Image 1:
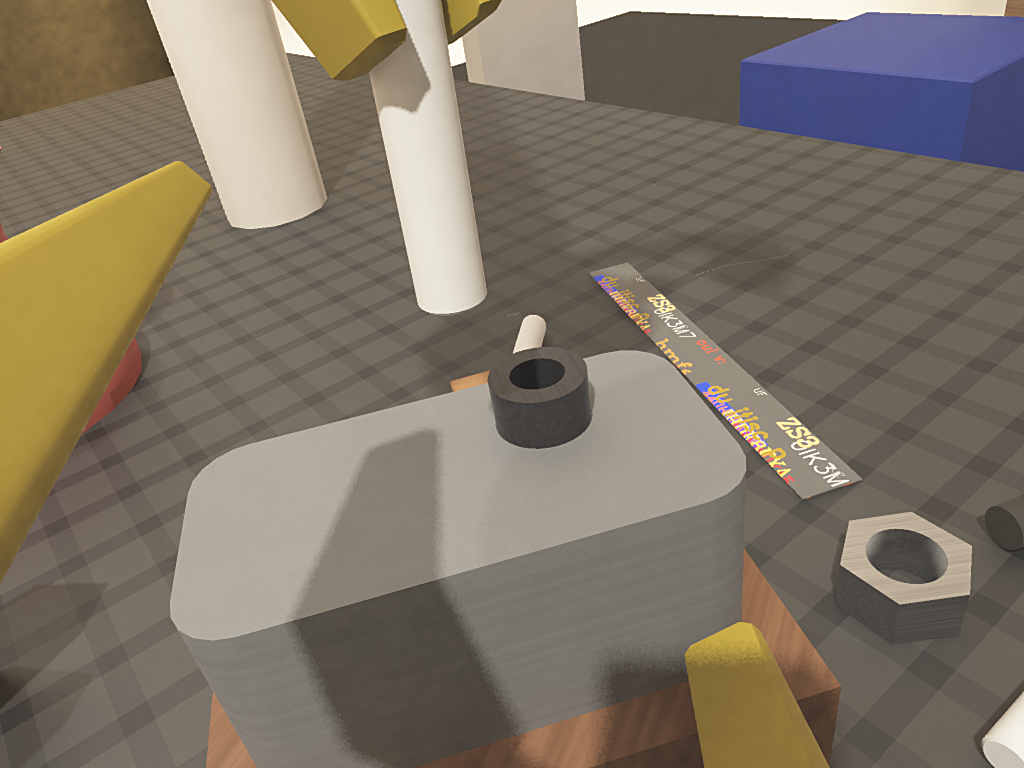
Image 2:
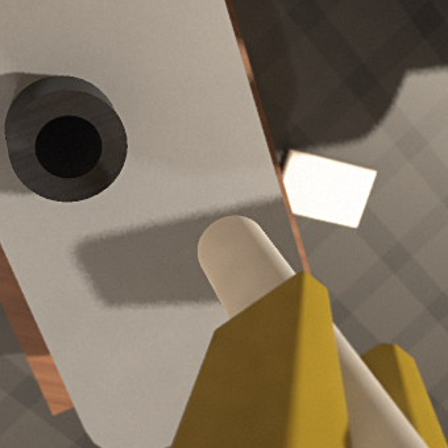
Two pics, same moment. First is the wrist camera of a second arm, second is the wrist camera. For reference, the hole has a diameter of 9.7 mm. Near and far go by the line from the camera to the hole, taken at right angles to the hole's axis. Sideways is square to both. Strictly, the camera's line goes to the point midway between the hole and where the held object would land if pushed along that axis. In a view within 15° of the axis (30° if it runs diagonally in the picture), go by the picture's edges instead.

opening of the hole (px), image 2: [68, 147]
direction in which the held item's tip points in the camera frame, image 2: [-0.31, -0.34, 0.89]
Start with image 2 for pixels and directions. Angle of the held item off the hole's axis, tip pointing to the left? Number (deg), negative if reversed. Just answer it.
-0.6
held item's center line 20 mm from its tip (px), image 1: [426, 156]
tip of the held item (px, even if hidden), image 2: [230, 246]
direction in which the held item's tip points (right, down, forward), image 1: [0.12, 0.84, 0.53]
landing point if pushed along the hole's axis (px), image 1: [482, 443]
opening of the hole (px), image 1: [537, 373]
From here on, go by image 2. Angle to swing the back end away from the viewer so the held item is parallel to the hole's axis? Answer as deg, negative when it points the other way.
1.3
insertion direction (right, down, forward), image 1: [0.14, 0.82, 0.55]
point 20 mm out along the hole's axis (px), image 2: [84, 190]
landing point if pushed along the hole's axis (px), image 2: [191, 188]
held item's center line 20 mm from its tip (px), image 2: [270, 308]
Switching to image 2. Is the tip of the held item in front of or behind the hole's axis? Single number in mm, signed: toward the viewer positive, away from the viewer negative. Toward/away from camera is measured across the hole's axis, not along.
-15
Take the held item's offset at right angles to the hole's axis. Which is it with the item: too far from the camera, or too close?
Too far from the camera, 15 mm.
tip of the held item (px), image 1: [453, 301]
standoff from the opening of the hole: 25 mm
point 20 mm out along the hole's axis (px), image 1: [521, 268]
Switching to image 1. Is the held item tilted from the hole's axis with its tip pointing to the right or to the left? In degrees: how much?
1.1° left
